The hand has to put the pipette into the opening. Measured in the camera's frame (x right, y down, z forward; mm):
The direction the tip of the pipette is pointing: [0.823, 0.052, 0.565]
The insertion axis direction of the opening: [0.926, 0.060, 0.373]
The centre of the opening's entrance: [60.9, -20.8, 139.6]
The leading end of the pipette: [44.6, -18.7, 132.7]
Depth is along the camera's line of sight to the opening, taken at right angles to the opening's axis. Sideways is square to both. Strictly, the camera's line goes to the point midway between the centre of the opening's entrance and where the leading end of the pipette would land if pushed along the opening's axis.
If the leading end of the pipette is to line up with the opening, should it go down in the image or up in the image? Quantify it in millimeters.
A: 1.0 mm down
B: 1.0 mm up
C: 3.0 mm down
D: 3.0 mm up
D
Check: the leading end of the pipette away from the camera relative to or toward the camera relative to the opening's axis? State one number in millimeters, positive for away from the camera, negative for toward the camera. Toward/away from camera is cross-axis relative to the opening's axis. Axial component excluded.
-1.0
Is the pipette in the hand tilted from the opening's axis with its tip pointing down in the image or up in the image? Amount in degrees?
3° down
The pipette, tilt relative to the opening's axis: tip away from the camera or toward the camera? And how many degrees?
12° away
